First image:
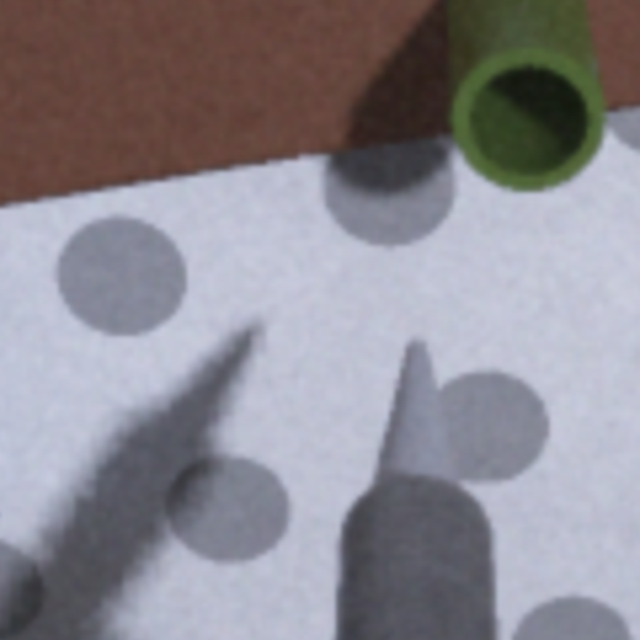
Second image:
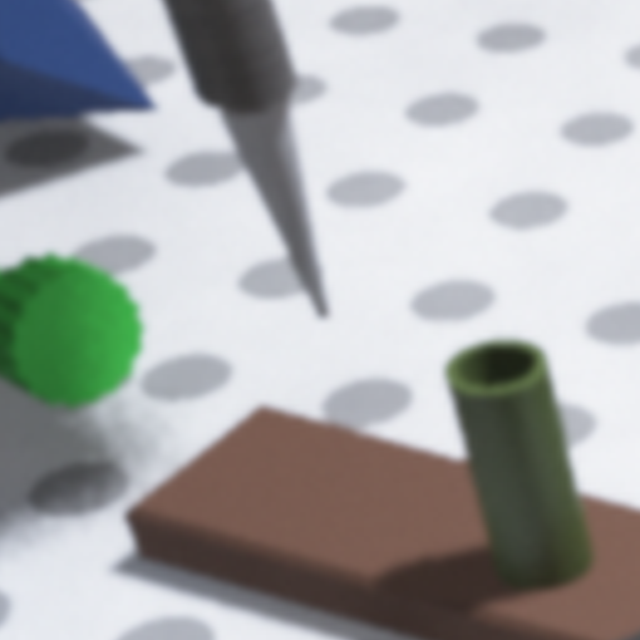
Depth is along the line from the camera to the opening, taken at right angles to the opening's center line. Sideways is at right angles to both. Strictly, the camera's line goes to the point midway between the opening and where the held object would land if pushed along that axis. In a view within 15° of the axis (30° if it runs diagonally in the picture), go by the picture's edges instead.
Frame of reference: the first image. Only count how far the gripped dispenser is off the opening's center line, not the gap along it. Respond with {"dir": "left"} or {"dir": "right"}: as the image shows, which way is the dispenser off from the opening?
{"dir": "left"}
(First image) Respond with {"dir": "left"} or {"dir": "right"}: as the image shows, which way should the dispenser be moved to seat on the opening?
{"dir": "right"}
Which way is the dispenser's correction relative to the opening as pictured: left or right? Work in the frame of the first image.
Right
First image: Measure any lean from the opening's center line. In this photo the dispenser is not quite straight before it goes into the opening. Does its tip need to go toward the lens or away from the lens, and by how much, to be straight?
Away from the lens, 2°
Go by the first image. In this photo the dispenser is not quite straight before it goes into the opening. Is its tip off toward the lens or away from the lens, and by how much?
Toward the lens, 2°
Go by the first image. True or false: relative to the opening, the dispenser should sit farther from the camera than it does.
False
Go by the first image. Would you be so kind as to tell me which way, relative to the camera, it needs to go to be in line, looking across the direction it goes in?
Toward the camera
